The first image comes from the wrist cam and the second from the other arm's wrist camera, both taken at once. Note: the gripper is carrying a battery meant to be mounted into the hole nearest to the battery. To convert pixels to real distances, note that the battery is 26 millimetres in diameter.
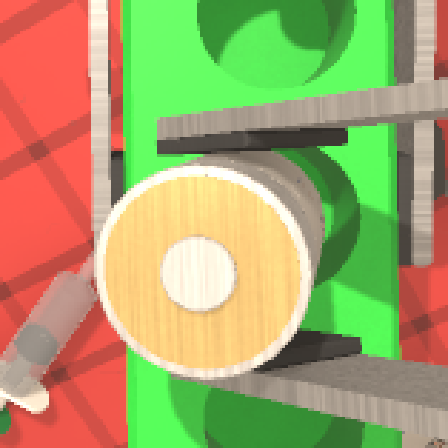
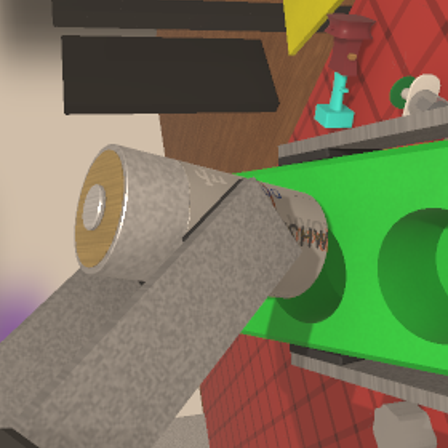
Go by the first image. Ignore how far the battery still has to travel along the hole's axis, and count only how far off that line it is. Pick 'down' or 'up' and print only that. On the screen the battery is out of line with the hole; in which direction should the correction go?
up
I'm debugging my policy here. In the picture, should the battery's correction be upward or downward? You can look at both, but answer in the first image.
Upward
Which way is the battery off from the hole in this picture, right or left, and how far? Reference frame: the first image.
Left, 6.2 mm
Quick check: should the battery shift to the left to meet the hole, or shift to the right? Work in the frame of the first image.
It should shift to the right.
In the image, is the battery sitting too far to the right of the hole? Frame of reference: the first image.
No
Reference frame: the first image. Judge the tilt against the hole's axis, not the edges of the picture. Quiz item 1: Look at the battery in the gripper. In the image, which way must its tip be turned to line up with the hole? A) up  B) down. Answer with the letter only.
B
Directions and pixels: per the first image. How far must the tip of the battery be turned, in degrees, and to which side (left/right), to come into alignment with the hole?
12 degrees, left
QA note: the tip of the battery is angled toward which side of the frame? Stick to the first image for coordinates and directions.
Right
